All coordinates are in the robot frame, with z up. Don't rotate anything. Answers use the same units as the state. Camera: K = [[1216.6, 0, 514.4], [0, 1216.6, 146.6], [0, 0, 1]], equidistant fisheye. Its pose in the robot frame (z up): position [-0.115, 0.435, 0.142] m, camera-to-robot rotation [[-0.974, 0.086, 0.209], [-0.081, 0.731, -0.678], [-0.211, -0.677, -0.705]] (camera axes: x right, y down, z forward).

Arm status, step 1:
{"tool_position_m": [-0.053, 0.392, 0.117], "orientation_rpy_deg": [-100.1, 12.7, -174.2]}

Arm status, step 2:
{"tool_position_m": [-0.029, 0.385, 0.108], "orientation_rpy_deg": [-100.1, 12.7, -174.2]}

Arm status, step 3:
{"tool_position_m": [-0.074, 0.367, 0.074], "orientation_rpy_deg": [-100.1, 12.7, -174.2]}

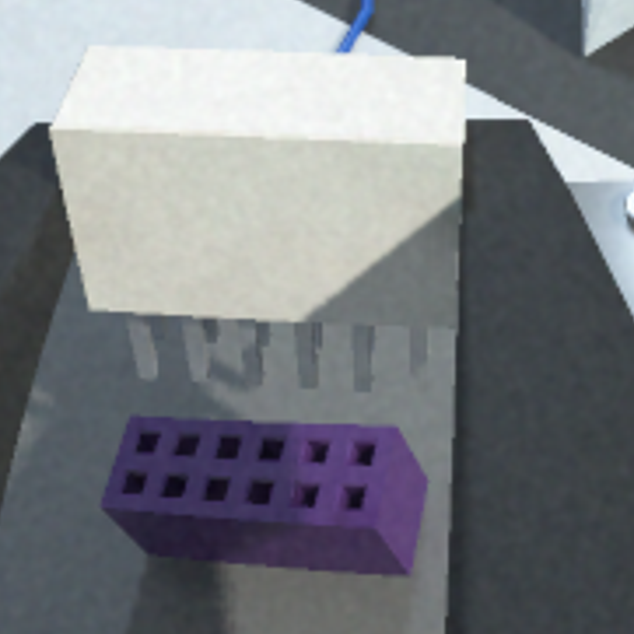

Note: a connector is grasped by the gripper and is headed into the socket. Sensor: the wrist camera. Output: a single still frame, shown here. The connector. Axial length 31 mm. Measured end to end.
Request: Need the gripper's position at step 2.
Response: [-0.029, 0.385, 0.108]
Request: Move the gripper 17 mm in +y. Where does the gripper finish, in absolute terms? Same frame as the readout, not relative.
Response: [-0.074, 0.384, 0.074]
